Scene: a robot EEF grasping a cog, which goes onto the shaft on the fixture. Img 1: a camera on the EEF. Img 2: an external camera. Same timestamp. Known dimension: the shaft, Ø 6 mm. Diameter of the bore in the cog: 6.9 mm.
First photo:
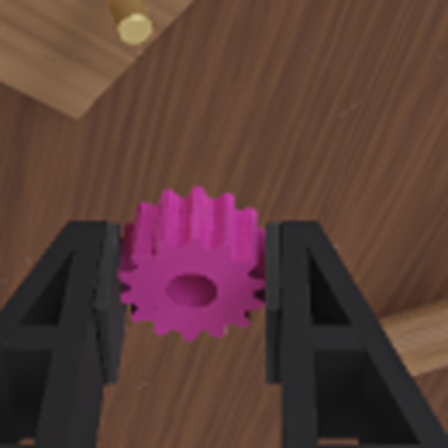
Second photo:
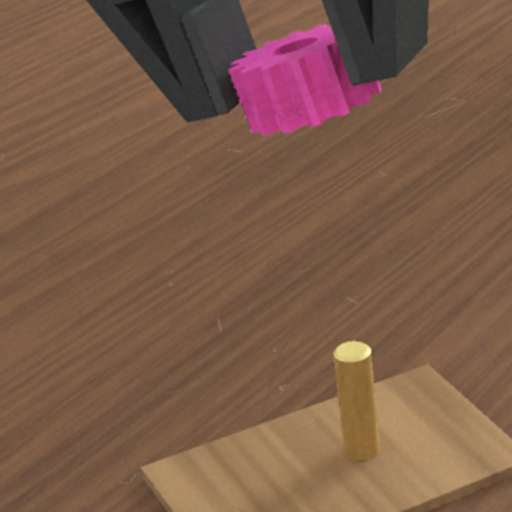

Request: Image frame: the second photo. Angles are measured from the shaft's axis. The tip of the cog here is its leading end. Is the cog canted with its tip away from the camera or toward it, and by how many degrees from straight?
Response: Tip toward the camera, 9.4°
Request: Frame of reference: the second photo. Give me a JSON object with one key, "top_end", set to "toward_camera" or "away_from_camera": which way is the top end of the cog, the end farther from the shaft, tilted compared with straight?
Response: {"top_end": "away_from_camera"}
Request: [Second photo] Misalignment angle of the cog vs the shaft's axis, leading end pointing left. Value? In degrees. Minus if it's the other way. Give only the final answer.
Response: -13.5
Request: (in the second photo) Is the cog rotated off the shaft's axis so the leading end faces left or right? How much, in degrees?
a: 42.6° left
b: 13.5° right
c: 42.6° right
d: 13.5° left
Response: b
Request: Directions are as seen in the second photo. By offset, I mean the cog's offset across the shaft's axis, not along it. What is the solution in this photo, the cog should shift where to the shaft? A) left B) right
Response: B
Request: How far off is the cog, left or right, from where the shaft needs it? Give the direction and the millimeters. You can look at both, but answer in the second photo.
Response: 1.7 mm left
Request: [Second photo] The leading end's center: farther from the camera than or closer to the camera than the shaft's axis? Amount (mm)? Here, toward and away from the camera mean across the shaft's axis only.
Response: 3.4 mm closer
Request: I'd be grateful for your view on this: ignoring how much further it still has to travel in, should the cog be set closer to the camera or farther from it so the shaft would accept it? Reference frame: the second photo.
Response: farther
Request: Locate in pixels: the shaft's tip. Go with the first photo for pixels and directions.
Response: [135, 31]
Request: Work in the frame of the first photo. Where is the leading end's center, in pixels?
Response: [195, 240]
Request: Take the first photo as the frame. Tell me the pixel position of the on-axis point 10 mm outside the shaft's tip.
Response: [147, 68]
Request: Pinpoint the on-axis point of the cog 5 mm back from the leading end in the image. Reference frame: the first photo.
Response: [193, 266]
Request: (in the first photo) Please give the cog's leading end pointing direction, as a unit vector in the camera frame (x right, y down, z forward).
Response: [0.00, -0.61, 0.79]
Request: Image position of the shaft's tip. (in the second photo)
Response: [351, 349]
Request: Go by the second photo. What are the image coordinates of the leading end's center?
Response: [316, 107]
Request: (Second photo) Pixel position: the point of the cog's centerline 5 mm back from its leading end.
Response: [304, 75]
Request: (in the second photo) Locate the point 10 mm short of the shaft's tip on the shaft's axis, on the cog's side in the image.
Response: [346, 296]
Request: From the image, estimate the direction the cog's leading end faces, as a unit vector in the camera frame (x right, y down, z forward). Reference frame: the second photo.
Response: [0.27, 0.88, 0.39]
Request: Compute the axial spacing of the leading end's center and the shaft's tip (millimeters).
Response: 44.3
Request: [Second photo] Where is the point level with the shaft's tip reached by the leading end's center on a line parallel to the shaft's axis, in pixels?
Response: [342, 361]
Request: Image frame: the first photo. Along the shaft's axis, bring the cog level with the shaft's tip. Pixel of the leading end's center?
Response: [134, 50]
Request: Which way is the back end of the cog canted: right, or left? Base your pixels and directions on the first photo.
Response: It's canted left.
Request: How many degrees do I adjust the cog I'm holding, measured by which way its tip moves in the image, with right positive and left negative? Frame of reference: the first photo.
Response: -15.0°
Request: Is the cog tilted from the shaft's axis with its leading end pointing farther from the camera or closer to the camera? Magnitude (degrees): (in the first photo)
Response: 6.7° farther
